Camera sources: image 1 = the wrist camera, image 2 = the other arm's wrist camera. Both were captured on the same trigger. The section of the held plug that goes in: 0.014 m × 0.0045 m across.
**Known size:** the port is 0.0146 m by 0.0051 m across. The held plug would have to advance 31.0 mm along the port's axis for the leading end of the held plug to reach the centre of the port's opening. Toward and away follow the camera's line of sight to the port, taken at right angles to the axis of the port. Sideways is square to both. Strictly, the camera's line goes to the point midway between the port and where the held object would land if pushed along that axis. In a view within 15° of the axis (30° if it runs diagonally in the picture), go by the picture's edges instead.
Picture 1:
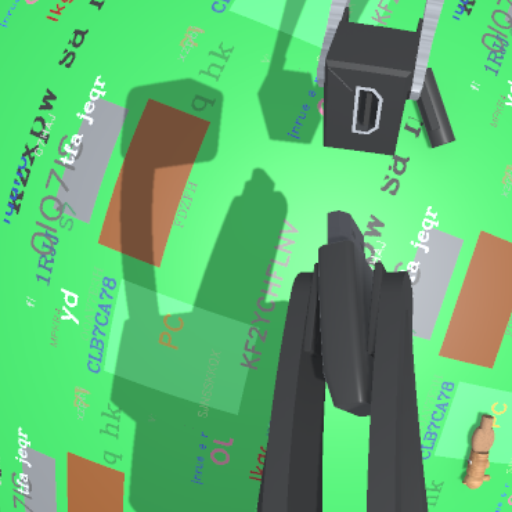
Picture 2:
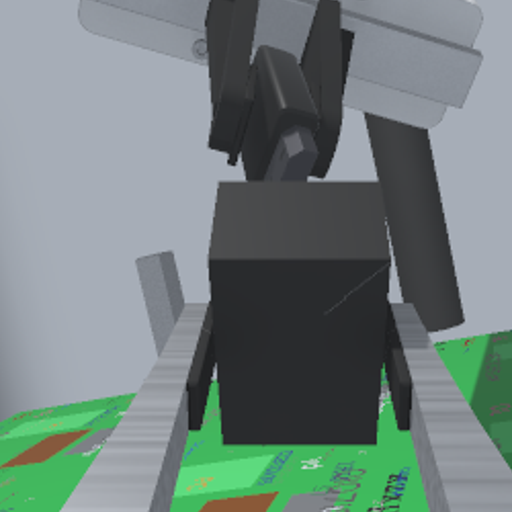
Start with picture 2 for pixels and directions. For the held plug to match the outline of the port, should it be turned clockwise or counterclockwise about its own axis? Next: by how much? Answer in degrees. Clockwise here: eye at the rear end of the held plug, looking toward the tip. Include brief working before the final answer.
Across its tip, its midline runs from (279, 182) to (304, 188)
Matched to the port, that would run from (278, 186) to (304, 184)
So it's rolled about 21° counterclockwise
Final answer: 21° clockwise

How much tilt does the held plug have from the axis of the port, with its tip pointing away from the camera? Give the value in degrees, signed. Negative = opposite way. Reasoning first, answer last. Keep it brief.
Tip at (291, 185)
30 mm back along its center line: (268, 104)
If it were straight, that would be at (293, 107)
The difference has a component of 3.4 px closer to the camera
At about 4.7 px/mm, that's 3.4 / 4.7 = 0.7 mm
Its rear end leans asin(0.7 / 30) = 1° that way, so its tip points farther from the camera
Final answer: 1

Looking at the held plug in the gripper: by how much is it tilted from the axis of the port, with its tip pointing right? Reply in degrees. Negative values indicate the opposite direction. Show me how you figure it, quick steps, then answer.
Tip at (291, 185)
30 mm back along its center line: (268, 104)
If it were straight, that would be at (293, 107)
The difference has a component of 24.8 px left
At about 5.08 px/mm, that's 24.8 / 5.08 = 4.9 mm
Its rear end leans asin(4.9 / 30) = 9° that way, so its tip points right
Final answer: 9

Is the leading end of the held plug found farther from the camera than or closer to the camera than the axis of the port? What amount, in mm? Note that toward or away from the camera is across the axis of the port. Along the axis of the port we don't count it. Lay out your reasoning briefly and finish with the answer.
Picture 2: tip at (291, 185), port at (290, 266)
Picture 1: tip at (347, 226), port at (367, 112)
Let g be the gap along the axis, d the offset away from picture 2's camera, and s the offset to the right in picture 2
s ≈ 0.0 mm
In picture 2 it looks 13.8 mm out along the axis: 0.59 g - 0.81 d = 13.8
In picture 1 it looks 25.6 mm out along the axis: 0.7 g + 0.71 d + 0.06 s = 25.6
Solving: g = 31.0 mm, d = 5.5 mm
Final answer: 5.5 mm farther
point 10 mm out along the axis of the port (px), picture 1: (361, 140)
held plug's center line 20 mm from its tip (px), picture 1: (352, 309)
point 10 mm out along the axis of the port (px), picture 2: (291, 227)
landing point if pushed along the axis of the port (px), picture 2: (290, 297)
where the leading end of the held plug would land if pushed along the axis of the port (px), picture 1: (365, 126)
